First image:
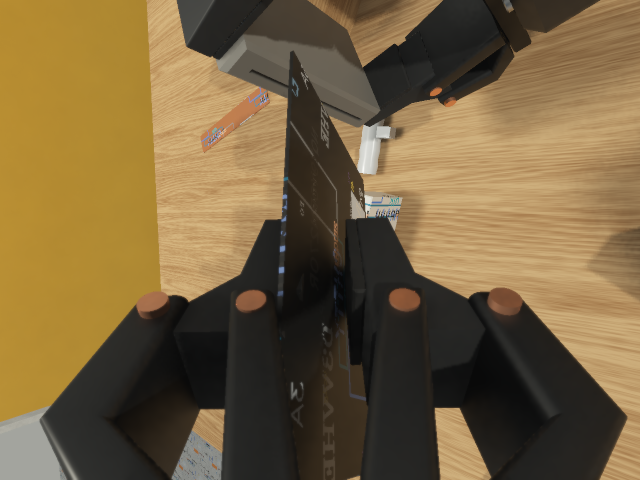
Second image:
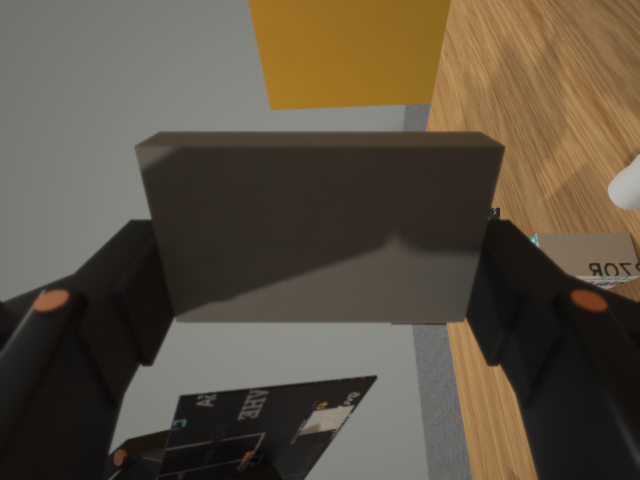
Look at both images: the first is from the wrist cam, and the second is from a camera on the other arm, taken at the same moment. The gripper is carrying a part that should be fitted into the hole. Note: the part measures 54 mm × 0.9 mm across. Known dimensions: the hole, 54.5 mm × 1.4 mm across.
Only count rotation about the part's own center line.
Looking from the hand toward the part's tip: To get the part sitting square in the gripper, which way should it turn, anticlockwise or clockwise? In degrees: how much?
clockwise, 22°
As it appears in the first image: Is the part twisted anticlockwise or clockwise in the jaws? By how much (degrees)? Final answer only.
anticlockwise, 22°
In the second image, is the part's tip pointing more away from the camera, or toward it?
toward
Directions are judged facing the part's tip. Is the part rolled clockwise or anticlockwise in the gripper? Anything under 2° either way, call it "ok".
clockwise
